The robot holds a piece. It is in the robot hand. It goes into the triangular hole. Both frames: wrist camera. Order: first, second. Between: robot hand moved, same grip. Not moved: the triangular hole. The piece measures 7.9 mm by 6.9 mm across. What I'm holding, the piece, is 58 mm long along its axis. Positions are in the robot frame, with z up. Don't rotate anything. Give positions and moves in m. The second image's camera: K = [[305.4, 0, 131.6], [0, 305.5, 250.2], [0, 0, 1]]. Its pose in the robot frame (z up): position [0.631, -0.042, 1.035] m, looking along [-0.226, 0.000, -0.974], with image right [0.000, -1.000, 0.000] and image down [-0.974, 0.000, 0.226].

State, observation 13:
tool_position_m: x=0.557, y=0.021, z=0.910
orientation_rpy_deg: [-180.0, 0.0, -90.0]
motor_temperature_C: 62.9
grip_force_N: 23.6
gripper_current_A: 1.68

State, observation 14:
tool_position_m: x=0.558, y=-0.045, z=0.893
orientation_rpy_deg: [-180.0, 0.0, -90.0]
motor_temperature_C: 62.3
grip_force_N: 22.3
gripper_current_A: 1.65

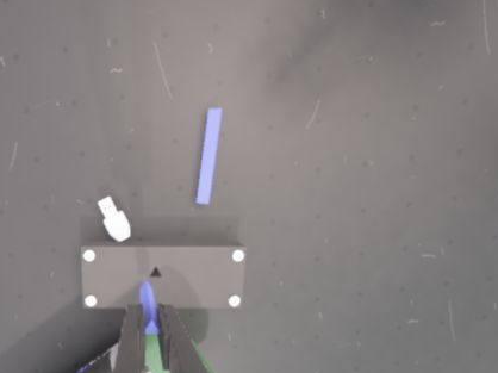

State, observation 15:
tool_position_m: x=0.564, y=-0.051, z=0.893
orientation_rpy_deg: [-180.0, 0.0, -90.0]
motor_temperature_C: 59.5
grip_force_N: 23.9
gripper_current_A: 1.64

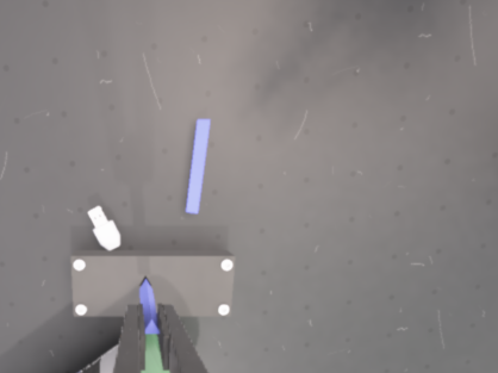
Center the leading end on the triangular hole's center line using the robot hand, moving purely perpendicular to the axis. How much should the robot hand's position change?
x=0.000, y=0.000, z=0.000
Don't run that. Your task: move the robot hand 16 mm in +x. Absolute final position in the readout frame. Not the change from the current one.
x=0.580, y=-0.051, z=0.893
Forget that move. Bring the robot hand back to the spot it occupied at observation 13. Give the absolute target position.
x=0.557, y=0.021, z=0.910
